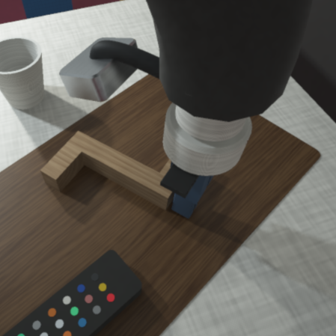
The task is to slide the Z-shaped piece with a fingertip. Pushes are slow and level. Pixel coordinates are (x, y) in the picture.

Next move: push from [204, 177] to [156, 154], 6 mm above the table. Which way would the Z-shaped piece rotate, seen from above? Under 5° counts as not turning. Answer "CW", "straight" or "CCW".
CCW
